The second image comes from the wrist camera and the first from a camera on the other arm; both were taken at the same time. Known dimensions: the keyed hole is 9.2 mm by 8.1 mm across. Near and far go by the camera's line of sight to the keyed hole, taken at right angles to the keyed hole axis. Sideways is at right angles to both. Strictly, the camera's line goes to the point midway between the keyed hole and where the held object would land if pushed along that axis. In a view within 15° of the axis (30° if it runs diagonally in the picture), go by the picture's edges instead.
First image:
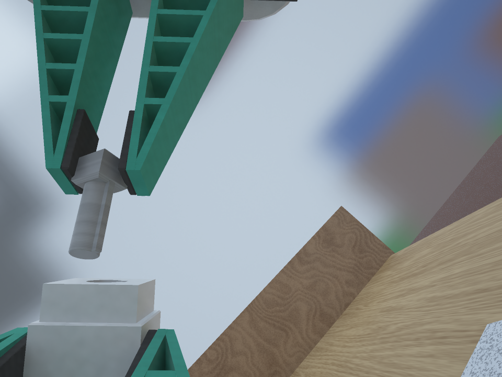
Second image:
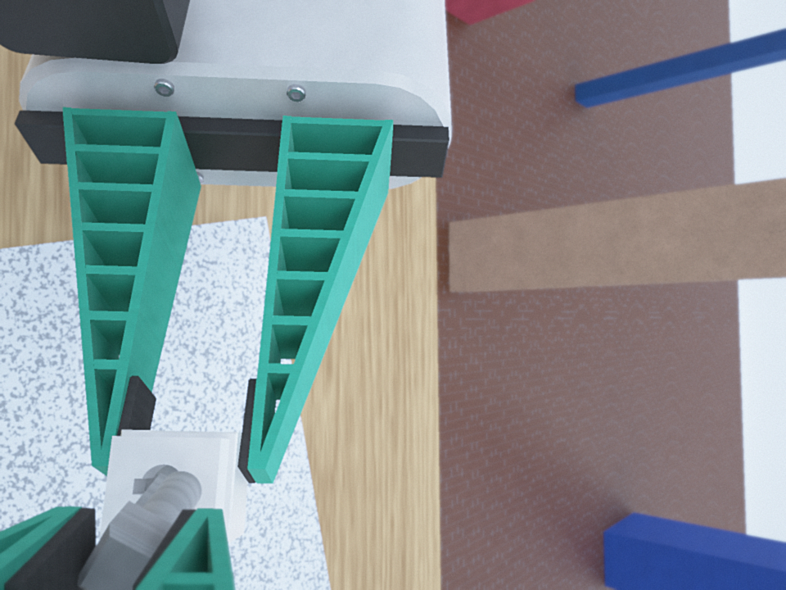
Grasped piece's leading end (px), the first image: (83, 254)
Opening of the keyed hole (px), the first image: (104, 281)
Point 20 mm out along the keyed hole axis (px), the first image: (110, 196)
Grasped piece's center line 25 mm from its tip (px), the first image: (103, 166)
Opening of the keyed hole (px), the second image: (161, 486)
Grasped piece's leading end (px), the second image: (181, 489)
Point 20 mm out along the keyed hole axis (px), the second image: (121, 492)
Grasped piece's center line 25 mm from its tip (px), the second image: (127, 566)
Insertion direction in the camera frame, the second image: [-0.05, 0.26, 0.97]
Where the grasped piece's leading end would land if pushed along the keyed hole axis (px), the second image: (190, 488)
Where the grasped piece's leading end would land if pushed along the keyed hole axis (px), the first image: (81, 280)

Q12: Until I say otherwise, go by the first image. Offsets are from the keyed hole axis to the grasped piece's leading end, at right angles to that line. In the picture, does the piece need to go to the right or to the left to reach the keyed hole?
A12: It needs to go to the right.

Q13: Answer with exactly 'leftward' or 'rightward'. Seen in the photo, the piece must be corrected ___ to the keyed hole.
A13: rightward

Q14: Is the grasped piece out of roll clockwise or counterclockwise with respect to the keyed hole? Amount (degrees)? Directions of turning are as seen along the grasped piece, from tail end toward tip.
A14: Clockwise, 29°

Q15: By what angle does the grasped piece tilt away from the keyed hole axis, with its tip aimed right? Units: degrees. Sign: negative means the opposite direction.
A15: -7

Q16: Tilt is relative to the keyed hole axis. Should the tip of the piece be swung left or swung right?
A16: It should be swung right.

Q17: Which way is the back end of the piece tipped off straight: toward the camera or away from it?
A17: The back end is tipped away from the camera.

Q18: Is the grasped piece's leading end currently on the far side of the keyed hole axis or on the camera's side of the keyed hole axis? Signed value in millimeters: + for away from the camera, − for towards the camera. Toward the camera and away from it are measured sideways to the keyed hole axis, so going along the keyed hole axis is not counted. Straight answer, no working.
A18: 2

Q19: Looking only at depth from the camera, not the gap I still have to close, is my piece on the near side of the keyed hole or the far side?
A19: It's on the far side.

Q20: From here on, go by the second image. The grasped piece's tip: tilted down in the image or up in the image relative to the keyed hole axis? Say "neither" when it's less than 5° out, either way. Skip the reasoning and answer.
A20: Up

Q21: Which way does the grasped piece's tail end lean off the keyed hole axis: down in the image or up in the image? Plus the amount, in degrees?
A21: Down, 21°

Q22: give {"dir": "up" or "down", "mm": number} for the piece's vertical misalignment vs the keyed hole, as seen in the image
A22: {"dir": "down", "mm": 1}
